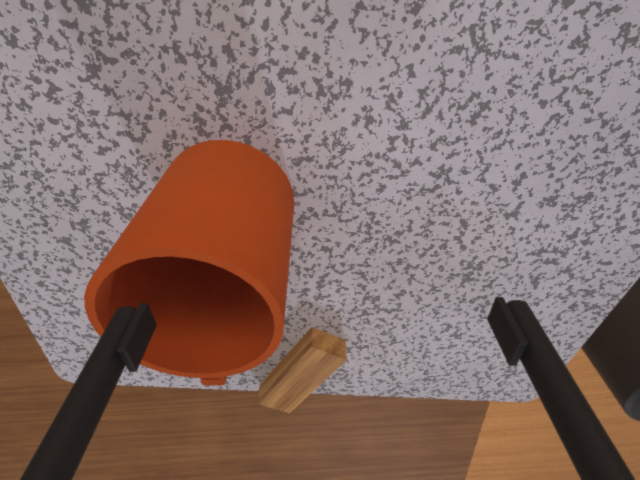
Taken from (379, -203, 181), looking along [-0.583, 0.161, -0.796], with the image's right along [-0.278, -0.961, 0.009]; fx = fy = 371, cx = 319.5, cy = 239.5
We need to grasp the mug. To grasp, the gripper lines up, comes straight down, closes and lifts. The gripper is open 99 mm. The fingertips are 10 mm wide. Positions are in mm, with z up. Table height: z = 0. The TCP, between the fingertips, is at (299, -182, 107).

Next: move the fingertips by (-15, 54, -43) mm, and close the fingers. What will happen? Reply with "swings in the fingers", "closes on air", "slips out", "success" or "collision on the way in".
success
